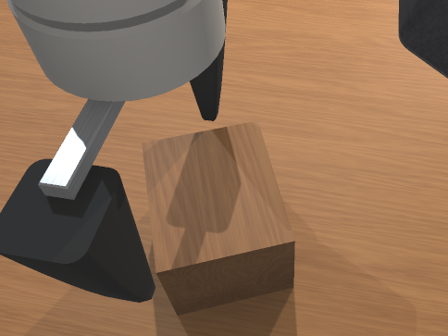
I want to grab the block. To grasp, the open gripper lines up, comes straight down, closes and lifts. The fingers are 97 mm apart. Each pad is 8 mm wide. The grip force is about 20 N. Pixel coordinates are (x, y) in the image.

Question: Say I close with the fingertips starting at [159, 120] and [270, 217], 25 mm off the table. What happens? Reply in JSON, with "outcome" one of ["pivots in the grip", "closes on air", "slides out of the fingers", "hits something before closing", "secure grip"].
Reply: {"outcome": "hits something before closing"}
